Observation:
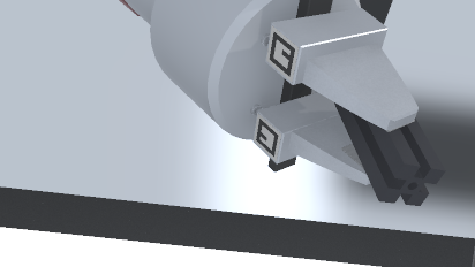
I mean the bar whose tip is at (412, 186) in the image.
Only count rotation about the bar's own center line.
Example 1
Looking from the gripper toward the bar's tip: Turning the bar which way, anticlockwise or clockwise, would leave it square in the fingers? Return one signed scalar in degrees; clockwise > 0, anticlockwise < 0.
13

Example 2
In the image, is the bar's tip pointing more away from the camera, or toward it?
Toward
